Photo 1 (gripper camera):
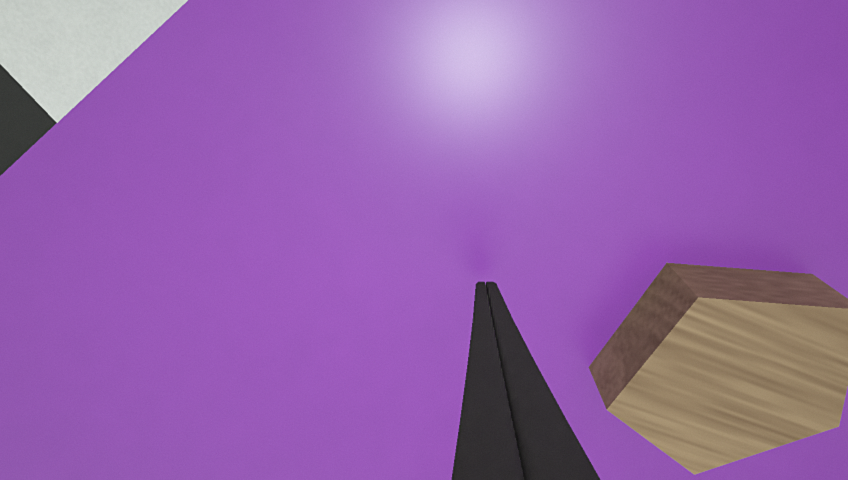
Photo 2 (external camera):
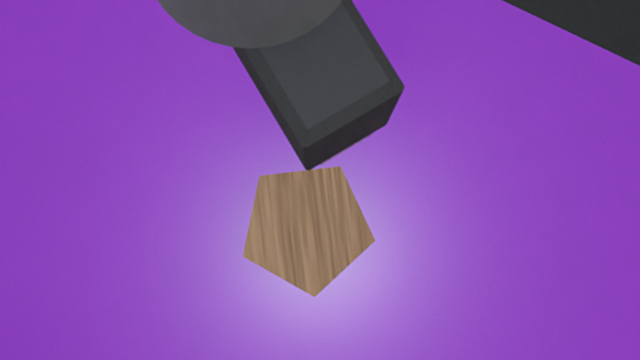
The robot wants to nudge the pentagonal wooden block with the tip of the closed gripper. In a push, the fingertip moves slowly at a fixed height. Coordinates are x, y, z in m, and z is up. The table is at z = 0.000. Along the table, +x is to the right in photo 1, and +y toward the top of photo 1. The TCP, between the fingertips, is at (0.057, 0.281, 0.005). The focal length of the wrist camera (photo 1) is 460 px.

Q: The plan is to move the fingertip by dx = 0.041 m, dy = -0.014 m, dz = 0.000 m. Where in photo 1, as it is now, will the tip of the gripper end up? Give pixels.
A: (657, 341)

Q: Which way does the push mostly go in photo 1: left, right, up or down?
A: right

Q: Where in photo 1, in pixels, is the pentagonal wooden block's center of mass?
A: (720, 367)

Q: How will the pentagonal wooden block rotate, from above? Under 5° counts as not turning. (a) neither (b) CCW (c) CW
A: a
